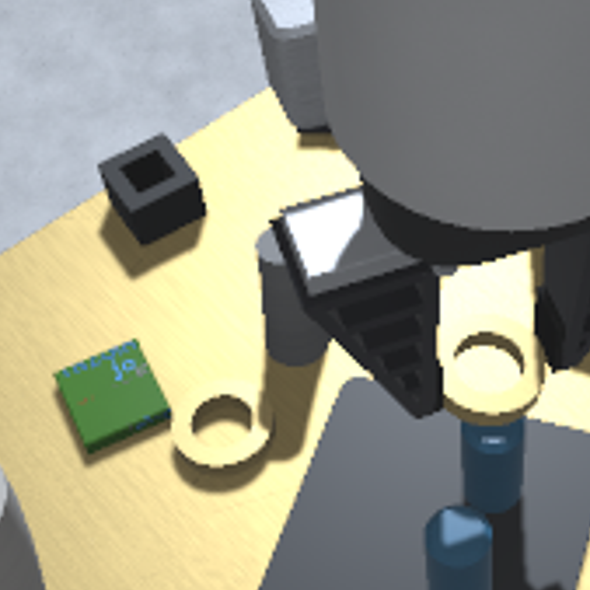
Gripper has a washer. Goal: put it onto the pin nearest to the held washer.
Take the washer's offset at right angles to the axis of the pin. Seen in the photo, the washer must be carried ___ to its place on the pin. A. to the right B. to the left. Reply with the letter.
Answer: A

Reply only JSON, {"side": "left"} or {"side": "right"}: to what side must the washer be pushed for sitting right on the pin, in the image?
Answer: {"side": "right"}

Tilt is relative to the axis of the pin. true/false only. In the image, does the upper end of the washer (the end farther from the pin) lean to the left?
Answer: false

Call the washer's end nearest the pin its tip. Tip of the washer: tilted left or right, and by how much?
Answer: Left by 6°

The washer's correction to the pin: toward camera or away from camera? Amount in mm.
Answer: Toward camera, 4.1 mm.
